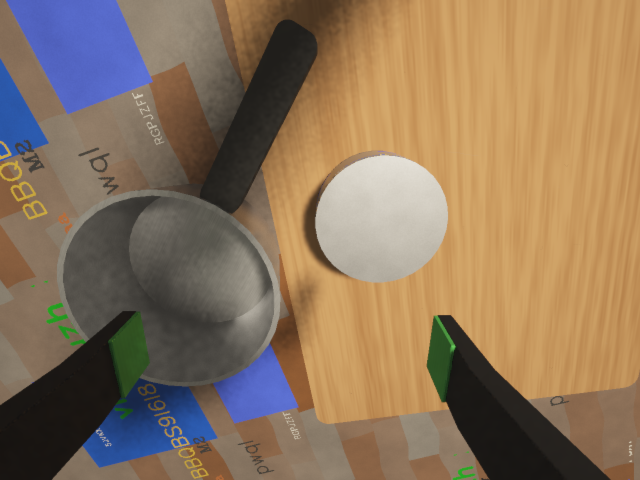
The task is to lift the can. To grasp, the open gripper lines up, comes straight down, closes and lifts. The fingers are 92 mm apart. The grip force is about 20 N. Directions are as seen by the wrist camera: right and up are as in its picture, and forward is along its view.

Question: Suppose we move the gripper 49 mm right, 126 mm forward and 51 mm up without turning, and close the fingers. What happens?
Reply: It's held firmly, and lifts cleanly.

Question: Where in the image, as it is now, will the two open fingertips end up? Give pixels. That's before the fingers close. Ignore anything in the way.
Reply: (308, 212) and (441, 214)

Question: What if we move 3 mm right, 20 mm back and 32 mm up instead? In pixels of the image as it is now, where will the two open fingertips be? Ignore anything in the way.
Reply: (118, 239) and (464, 244)

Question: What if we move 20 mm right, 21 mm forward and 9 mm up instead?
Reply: (224, 298) and (462, 301)

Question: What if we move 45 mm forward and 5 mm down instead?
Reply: (196, 320) and (397, 322)
